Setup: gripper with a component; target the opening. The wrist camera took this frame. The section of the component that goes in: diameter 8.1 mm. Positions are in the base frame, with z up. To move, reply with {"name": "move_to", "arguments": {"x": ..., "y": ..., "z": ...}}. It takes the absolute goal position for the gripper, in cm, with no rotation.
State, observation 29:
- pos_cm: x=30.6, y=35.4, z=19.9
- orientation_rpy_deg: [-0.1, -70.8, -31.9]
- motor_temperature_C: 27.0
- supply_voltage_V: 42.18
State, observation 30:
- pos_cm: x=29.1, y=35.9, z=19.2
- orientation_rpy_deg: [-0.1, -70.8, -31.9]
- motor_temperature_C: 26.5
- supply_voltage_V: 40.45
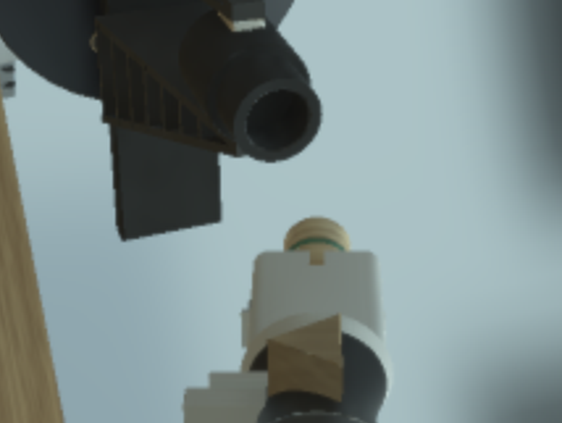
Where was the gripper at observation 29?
x=30.6, y=35.4, z=19.9
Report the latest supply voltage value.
40.45 V
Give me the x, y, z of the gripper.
x=29.1, y=35.9, z=19.2
